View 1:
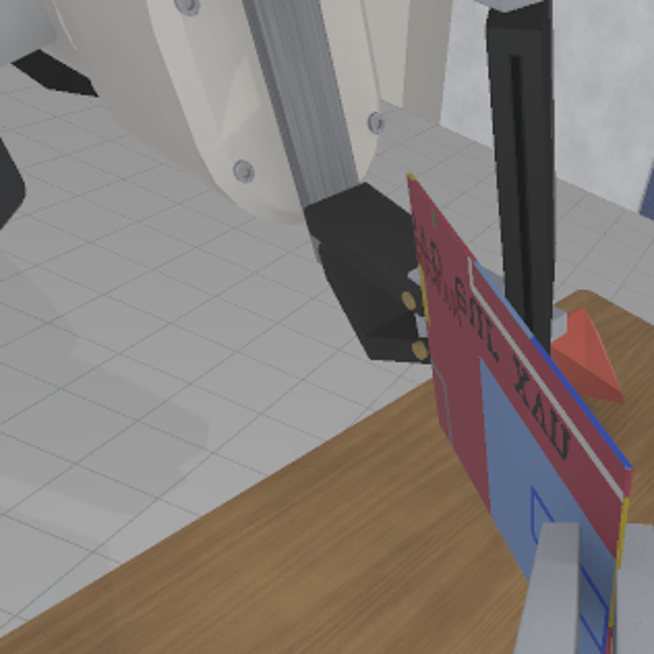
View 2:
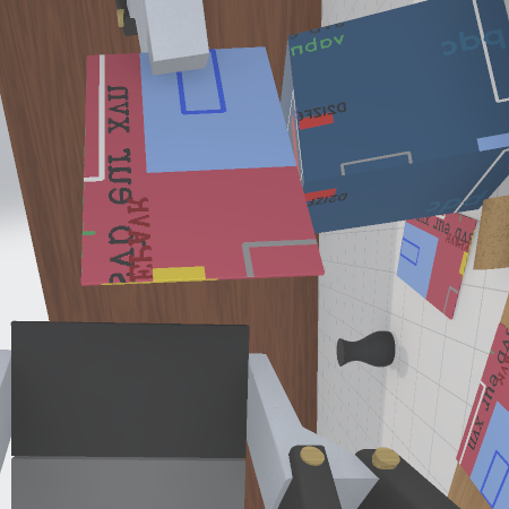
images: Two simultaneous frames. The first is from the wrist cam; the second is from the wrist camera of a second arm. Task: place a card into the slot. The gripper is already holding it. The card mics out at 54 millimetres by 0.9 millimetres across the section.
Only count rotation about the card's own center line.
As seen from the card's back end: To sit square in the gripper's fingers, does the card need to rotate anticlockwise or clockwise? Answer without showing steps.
Anticlockwise

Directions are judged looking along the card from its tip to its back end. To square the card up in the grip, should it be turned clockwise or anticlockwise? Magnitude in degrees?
3° clockwise

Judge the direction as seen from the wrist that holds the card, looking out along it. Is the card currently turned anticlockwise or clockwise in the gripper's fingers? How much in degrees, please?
3° clockwise

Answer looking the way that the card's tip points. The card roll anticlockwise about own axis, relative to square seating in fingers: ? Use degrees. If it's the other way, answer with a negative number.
-3

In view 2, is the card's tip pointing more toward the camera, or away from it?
Toward
